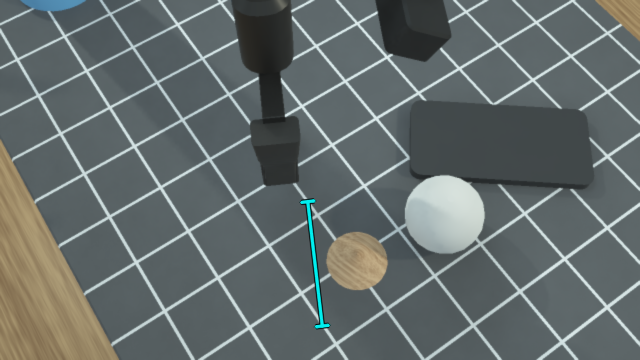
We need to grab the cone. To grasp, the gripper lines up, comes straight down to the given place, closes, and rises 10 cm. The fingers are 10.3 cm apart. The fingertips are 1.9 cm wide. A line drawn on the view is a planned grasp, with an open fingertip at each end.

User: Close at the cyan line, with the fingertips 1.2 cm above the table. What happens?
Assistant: The fingers miss it, and close on air.
